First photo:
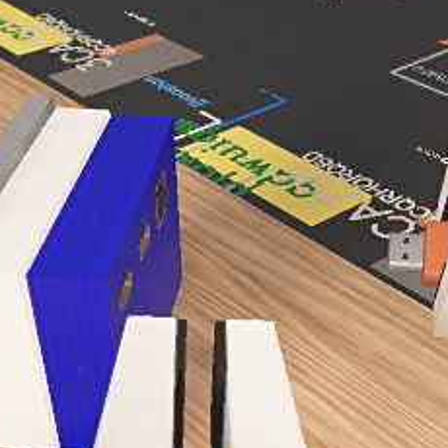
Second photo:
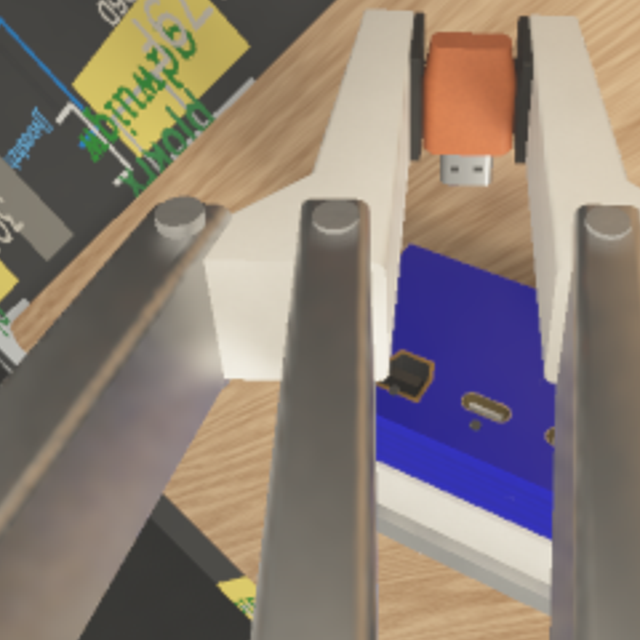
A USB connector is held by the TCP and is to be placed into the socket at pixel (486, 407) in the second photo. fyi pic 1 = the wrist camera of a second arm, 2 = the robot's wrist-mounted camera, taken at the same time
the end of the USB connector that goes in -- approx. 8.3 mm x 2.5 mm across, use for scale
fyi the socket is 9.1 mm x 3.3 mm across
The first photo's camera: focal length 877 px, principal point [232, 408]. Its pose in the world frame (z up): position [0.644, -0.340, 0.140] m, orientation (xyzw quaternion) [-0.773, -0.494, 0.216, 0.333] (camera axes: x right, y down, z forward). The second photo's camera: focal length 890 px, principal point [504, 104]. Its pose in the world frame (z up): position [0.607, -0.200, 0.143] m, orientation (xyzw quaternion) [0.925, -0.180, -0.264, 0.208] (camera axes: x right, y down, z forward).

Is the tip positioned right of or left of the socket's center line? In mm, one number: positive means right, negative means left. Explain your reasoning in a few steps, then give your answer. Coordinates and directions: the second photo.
Tip at [465, 181], socket at [486, 407]
Gap along the axis ≈ 48.4 mm
Pushed straight in, it lands at [457, 383]
Its miss has a component of 29.6 px left
Scale that way ≈ 5.37 px/mm
Offset = 29.6 / 5.37 = 5.5 mm
So: -5.5

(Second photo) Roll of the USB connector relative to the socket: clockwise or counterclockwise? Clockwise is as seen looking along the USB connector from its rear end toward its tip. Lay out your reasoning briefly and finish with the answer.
Across its tip, its midline runs from [439, 180] to [491, 181]
Matched to the socket, that would run from [442, 173] to [489, 188]
So it's rolled about 26° counterclockwise
So: Counterclockwise

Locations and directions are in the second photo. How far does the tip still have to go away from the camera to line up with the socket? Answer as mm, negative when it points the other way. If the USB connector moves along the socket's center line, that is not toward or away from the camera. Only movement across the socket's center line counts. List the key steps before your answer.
The second photo: tip at [465, 181], socket at [486, 407]
The first photo: tip at [388, 250], socket at [144, 242]
Let g be the gap along the axis, d the offset away from the second photo's camera, and s the offset to the right in the second photo
s ≈ -5.5 mm
In the second photo it looks 33.8 mm out along the axis: 0.62 g + 0.79 d + 0.02 s = 33.8
In the first photo it looks 48.9 mm out along the axis: 0.98 g + 0.18 d - 0.12 s = 48.9
Solving: g = 48.3 mm, d = 5.0 mm
So: -5.0

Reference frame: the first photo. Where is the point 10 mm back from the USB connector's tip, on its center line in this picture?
[438, 254]

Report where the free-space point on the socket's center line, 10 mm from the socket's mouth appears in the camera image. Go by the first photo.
[194, 245]

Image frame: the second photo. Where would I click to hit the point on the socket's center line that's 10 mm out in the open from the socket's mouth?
[488, 370]

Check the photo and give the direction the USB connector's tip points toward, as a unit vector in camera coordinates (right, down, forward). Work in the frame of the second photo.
[-0.06, 0.84, 0.54]

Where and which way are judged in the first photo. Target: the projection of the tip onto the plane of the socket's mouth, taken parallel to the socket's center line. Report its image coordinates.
[152, 234]

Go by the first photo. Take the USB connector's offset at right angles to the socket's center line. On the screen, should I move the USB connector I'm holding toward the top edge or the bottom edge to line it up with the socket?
bottom

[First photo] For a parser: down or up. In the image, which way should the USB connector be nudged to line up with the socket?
down
